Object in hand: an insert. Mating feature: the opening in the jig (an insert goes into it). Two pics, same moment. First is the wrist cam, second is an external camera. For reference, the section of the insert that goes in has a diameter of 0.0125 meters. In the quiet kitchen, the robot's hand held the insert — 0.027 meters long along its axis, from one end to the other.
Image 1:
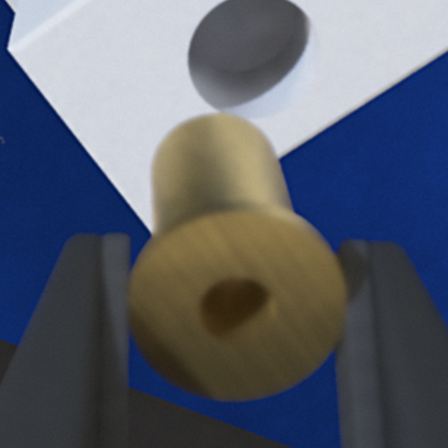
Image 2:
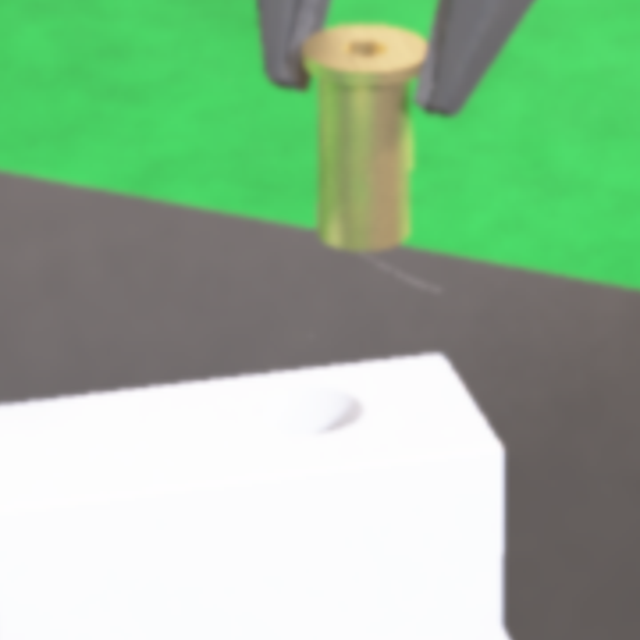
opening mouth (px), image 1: (253,57)
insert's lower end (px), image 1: (214,173)
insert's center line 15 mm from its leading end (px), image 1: (225,241)
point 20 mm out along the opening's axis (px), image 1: (276,117)
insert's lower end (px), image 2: (362,232)
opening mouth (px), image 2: (310,410)
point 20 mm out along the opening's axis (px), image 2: (308,280)
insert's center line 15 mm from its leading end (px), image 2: (364,130)
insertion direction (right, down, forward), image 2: [-0.01, 0.89, 0.46]
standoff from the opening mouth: 27 mm
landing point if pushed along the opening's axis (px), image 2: (364,408)
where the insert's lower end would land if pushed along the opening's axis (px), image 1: (194,82)

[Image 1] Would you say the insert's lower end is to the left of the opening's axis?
yes

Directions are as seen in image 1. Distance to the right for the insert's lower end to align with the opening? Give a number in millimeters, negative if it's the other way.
7

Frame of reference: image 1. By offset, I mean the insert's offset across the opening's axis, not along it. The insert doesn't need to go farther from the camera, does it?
No, it doesn't.

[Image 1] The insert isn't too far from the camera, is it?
Yes, it is.

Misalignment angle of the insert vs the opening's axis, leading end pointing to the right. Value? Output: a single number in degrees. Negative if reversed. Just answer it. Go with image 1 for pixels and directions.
1

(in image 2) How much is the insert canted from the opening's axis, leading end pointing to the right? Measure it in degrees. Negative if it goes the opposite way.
-1

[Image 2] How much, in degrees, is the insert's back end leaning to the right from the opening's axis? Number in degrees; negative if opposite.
1

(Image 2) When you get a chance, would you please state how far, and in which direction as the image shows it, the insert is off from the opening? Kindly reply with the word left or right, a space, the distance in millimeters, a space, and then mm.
right 7 mm
